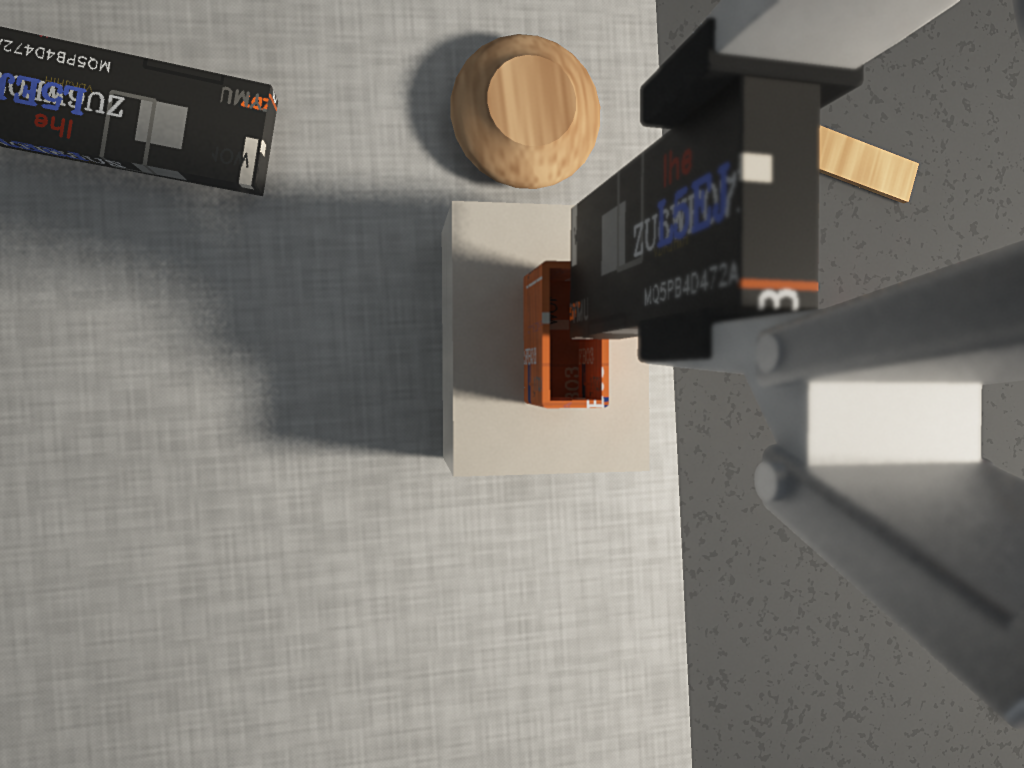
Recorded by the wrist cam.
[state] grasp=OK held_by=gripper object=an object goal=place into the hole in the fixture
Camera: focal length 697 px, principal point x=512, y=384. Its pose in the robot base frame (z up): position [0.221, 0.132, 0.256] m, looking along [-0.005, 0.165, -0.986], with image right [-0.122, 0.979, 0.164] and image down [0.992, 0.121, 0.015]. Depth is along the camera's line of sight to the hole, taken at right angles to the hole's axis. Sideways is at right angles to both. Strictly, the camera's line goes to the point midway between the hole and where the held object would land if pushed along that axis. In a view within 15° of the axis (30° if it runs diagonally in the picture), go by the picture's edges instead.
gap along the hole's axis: 2 mm
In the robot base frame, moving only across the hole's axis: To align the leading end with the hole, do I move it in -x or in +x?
+x
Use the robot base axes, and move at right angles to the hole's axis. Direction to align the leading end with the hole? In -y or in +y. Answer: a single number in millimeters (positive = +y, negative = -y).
-2
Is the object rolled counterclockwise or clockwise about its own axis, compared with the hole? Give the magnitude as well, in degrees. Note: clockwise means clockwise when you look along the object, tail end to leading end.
1° clockwise
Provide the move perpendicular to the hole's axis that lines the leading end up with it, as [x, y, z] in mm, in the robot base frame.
[16.2, -2.3, 0.0]
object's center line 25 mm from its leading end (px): x=629, y=259
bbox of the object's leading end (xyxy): [570, 210, 616, 338]
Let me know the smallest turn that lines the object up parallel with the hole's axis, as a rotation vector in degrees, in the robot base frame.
[3, 1, 0]
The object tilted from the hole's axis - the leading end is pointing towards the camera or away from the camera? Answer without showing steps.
towards
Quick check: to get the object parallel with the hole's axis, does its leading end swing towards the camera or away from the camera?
away
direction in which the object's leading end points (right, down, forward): [-0.22, -0.01, 0.98]
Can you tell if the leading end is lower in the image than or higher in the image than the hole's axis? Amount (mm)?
13 mm higher
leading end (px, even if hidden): x=593, y=274
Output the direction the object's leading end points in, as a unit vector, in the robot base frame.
[0.01, -0.05, -1.00]
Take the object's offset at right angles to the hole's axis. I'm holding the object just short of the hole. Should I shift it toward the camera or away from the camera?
I should shift it toward the camera.
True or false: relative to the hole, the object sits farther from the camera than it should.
True
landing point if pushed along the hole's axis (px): x=591, y=275
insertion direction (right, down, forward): [-0.16, -0.02, 0.99]
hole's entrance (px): x=575, y=334
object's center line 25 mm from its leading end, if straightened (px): x=624, y=259
